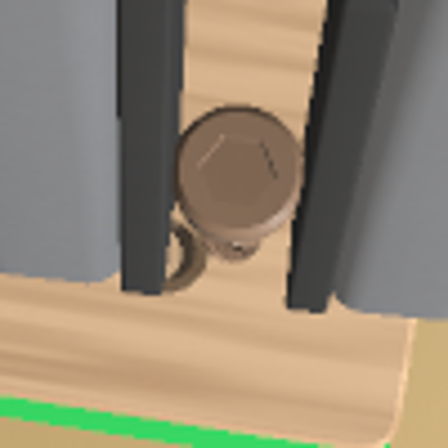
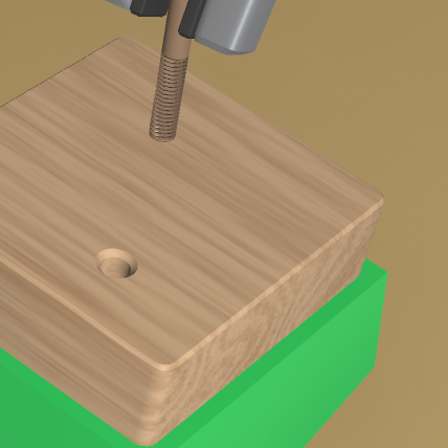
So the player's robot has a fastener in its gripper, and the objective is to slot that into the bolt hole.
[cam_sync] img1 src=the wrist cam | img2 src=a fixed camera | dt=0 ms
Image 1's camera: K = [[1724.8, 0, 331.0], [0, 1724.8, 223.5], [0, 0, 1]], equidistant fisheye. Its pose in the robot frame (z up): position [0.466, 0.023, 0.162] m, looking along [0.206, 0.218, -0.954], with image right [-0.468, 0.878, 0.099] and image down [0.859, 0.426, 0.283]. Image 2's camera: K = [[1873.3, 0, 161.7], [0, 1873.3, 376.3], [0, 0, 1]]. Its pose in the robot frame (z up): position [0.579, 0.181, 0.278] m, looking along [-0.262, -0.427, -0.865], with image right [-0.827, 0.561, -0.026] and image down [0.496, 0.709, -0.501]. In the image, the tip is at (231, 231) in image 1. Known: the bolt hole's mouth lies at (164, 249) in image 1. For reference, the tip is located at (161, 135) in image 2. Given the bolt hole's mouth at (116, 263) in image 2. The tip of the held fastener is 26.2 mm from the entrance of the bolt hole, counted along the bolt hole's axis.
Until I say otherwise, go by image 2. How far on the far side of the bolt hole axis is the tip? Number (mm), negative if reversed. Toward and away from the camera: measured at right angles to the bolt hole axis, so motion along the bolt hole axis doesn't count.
-0.4
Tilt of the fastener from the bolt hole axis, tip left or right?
right
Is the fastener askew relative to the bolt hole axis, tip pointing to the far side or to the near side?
near side
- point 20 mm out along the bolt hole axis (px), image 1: (184, 242)
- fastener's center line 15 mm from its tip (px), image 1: (234, 200)
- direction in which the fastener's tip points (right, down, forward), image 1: [-0.07, 0.11, 0.99]
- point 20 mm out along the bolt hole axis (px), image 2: (138, 163)
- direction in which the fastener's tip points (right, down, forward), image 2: [-0.14, 0.77, 0.62]
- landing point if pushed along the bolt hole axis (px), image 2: (131, 268)
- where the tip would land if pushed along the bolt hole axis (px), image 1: (196, 242)
